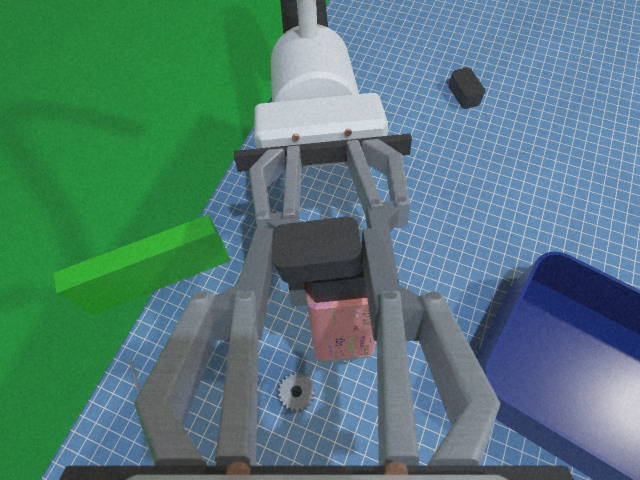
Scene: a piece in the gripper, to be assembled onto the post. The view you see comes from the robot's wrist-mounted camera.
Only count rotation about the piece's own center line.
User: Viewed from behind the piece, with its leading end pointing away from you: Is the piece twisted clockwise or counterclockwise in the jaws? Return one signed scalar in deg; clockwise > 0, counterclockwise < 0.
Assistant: -4
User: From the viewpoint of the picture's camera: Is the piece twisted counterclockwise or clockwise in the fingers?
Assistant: Counterclockwise
